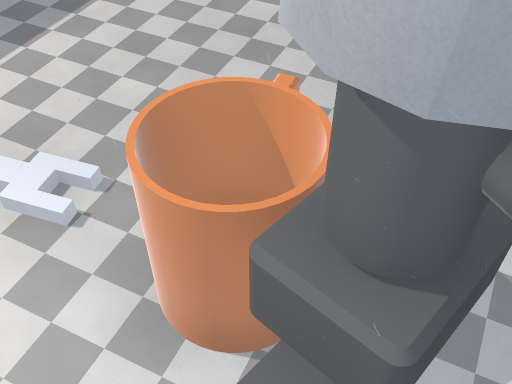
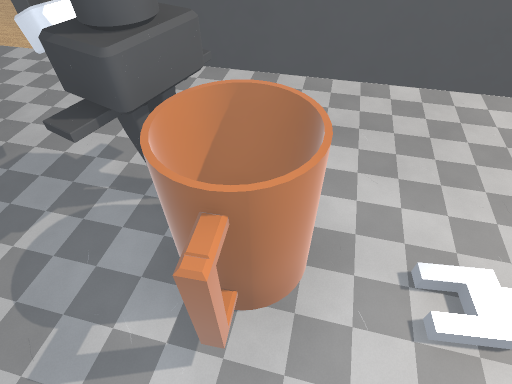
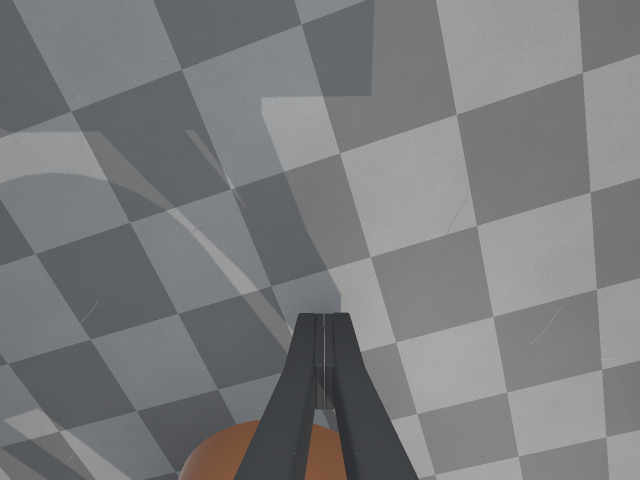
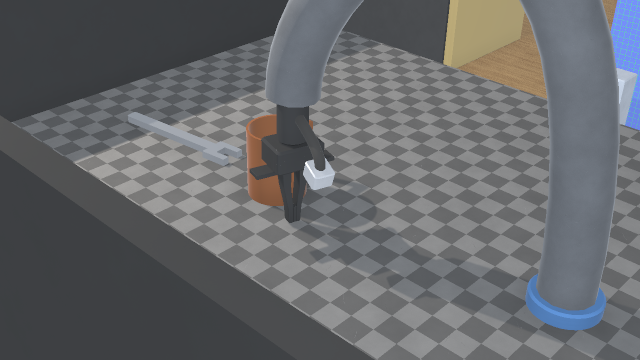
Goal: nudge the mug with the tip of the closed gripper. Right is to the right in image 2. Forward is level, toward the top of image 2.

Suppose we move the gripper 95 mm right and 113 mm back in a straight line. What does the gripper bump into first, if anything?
The mug
